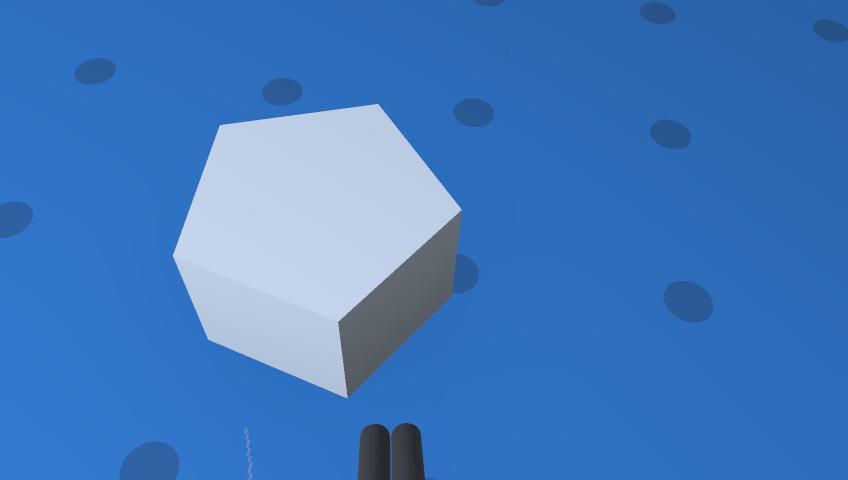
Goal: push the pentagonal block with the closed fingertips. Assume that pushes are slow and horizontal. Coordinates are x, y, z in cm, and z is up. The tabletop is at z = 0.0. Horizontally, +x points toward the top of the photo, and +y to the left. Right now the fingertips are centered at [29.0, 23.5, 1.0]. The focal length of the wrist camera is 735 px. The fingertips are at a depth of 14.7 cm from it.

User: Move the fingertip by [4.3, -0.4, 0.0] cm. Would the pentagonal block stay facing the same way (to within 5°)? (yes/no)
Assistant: no

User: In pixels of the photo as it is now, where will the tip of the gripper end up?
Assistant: [414, 287]
